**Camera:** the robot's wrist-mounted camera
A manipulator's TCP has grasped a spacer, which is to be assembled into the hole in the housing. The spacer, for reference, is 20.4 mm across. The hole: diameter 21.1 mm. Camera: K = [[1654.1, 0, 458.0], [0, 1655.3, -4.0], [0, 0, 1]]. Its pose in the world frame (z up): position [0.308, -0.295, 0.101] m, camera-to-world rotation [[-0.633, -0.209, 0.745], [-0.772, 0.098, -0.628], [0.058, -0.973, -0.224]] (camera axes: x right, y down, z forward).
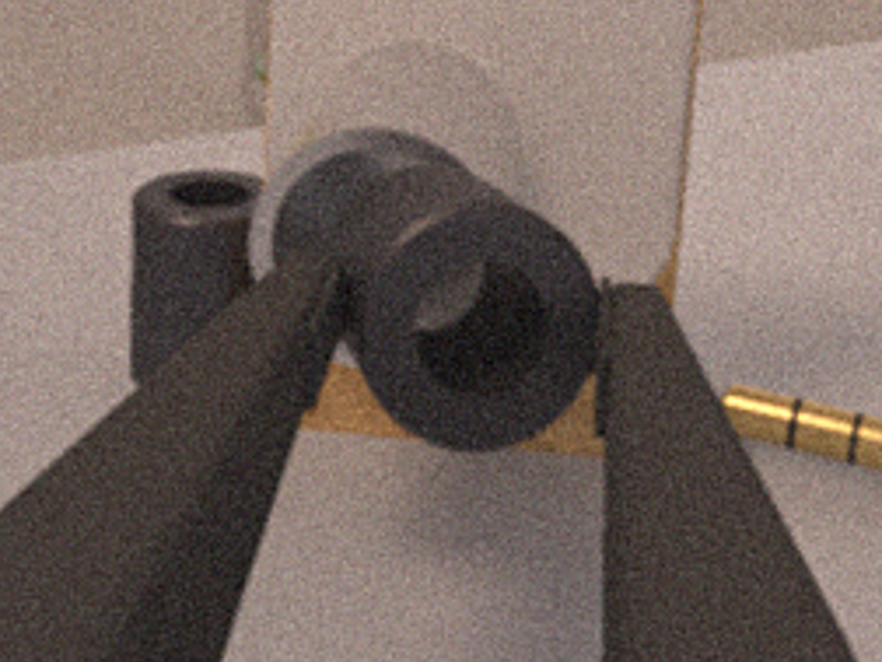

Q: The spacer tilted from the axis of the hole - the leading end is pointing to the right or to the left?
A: left
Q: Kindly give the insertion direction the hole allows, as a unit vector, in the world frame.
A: [0.72, -0.70, 0.00]
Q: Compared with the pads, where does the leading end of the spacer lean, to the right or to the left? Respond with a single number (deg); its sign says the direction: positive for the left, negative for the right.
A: 15
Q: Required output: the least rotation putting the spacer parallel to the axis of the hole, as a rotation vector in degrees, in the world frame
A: [-8, -9, -15]
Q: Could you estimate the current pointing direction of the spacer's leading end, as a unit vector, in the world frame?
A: [0.86, -0.47, -0.21]
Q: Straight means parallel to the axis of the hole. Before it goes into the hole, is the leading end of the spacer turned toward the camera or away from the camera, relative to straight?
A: away
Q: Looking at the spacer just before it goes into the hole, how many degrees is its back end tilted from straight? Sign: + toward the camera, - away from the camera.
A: +16°
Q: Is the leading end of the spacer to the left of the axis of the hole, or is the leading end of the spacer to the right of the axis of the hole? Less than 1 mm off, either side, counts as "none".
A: right
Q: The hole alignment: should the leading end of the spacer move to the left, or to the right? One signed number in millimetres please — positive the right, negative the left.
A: -5.4
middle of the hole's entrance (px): [376, 250]
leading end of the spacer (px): [428, 271]
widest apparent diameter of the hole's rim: 214 px
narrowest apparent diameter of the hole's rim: 199 px
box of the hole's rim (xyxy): [271, 148, 482, 350]
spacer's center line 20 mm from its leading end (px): [470, 316]
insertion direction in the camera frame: [0.09, -0.22, 0.97]
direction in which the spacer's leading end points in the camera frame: [-0.19, -0.02, 0.98]
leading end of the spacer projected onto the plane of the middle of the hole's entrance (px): [432, 253]
